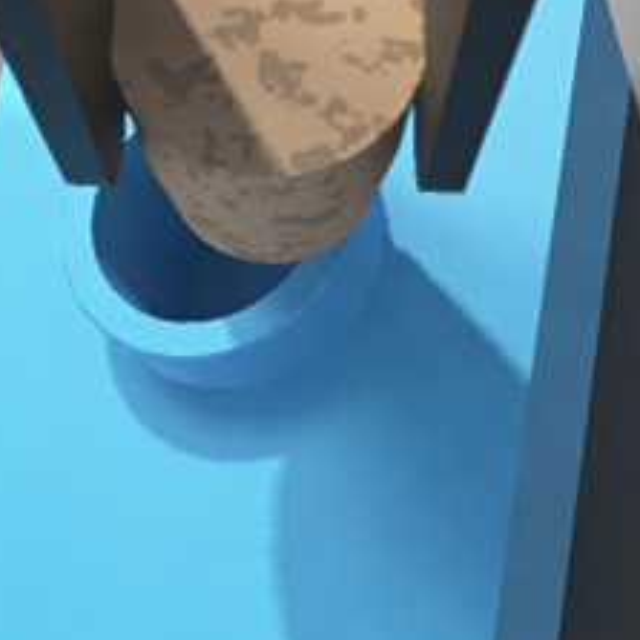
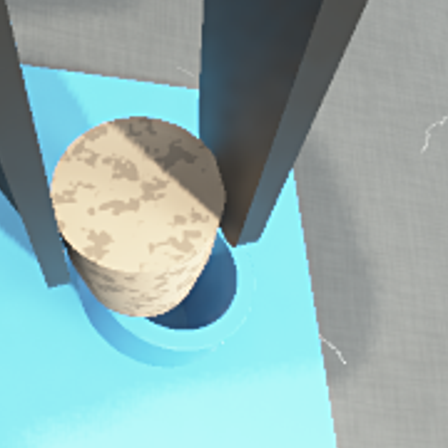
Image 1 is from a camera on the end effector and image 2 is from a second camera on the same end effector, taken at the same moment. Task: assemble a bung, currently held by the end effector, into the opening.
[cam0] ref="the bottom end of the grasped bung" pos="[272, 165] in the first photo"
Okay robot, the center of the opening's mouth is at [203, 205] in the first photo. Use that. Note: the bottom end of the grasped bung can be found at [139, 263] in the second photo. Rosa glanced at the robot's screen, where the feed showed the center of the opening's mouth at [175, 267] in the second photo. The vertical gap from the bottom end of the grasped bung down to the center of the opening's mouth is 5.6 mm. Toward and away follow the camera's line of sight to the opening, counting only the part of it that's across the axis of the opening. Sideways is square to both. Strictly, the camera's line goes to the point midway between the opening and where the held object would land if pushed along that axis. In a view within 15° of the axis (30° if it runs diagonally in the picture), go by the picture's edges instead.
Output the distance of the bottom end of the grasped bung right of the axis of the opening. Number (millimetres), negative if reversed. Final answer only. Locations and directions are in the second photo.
-5.6
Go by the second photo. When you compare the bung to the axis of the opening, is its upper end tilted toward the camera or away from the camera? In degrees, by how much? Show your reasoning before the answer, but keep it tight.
Bottom at [139, 263]
20 mm back along its center line: [138, 213]
If it were straight, that would be at [179, 209]
The difference has a component of 23.8 px toward the camera
At about 5.29 px/mm, that's 23.8 / 5.29 = 4.5 mm
Its upper end leans asin(4.5 / 20) = 13° that way, so its bottom points away from the camera
Answer: 13 deg toward
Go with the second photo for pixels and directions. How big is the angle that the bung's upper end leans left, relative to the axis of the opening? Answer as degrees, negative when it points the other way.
+13
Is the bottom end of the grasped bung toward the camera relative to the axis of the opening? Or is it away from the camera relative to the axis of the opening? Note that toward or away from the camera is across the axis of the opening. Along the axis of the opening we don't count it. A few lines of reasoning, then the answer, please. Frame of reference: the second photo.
The second photo: bottom at [139, 263], opening at [175, 267]
The first photo: bottom at [272, 165], opening at [203, 205]
Let g be the gap along the axis, d the offset away from the second photo's camera, and s the offset to the right in the second photo
s ≈ -5.6 mm
In the second photo it looks -3.4 mm out along the axis: 0.54 g + 0.84 d + 0.03 s = -3.4
In the first photo it looks 7.5 mm across the axis (right is positive): -1.0 d = 7.5
Solving: g = 5.7 mm, d = -7.5 mm
Answer: toward
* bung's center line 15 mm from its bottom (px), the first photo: [270, 96]
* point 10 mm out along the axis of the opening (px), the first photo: [165, 165]
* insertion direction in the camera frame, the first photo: [0.32, 0.33, 0.89]
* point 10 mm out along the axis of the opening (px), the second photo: [195, 244]
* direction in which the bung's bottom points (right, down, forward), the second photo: [0.00, 0.32, 0.95]
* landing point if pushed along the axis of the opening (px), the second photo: [130, 276]
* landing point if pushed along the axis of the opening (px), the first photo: [291, 187]
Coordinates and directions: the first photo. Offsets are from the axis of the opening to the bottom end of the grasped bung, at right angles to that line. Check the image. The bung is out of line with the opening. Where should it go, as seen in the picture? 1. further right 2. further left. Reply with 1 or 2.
2
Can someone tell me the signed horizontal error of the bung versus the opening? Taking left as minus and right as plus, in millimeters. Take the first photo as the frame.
+7.8 mm
